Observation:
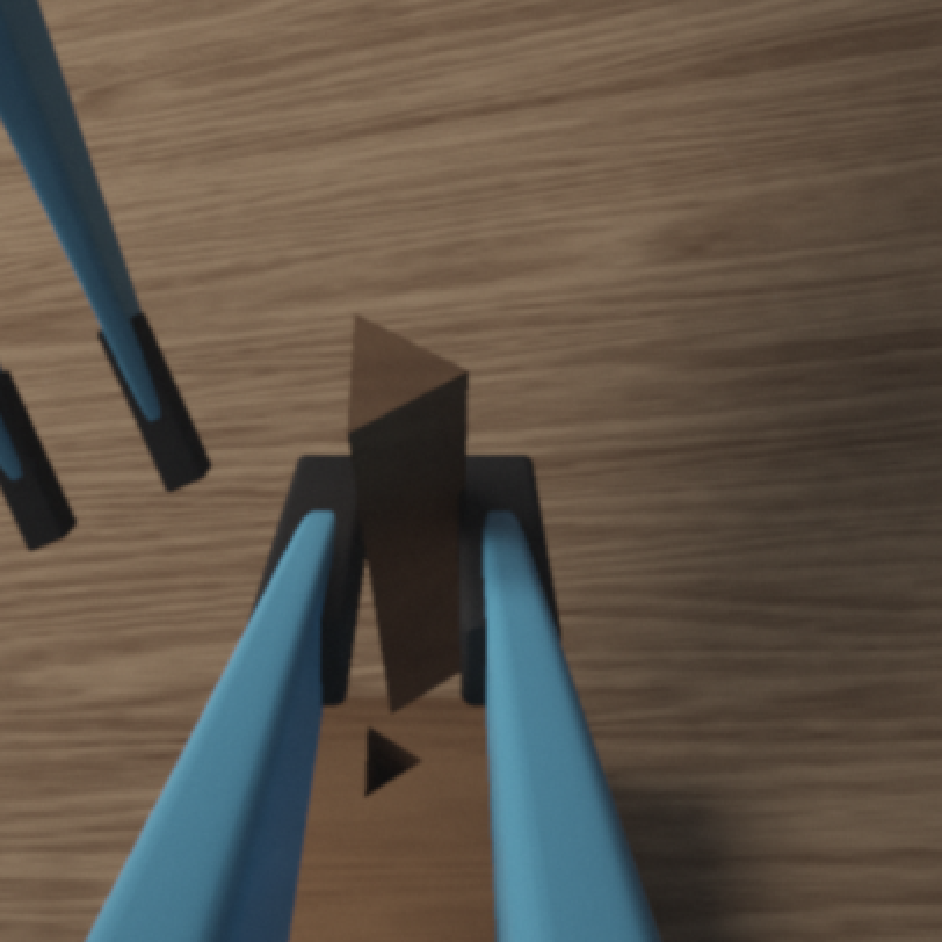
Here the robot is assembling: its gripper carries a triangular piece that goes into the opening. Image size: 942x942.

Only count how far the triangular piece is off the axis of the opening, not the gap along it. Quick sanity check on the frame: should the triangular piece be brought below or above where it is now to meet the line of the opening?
Above
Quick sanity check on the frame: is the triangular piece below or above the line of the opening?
Below
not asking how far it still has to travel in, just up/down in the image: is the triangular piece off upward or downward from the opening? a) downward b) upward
a
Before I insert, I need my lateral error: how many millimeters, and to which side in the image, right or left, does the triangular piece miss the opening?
7.6 mm, right
